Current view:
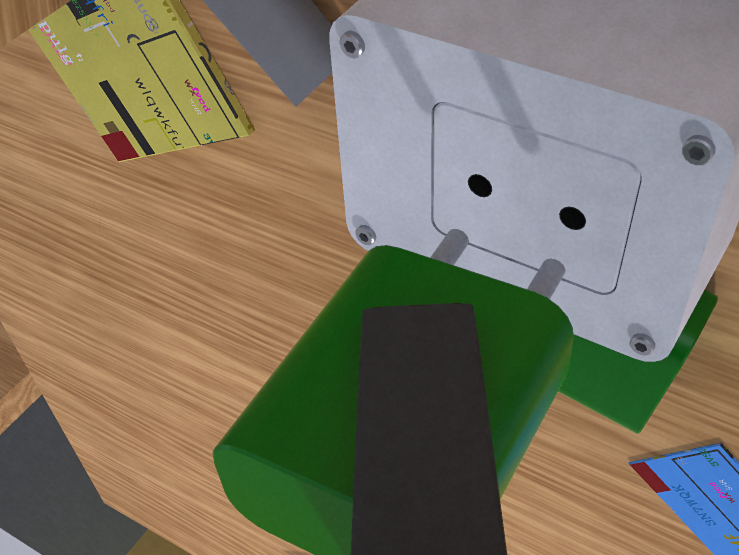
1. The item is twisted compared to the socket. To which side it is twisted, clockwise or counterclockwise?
Counterclockwise

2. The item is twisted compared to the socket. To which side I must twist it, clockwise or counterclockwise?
Clockwise

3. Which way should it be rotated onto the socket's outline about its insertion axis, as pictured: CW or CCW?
CW

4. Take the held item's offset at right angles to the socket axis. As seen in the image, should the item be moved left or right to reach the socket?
Left

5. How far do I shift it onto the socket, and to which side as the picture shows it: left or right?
3 mm to the left

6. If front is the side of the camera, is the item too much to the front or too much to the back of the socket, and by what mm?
Too much to the back, 3 mm.

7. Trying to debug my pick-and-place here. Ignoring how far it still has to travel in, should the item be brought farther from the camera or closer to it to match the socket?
Closer

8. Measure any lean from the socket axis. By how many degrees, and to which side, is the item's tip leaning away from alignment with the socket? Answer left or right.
3 degrees, left

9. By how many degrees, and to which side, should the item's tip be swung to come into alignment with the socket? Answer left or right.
3 degrees, right
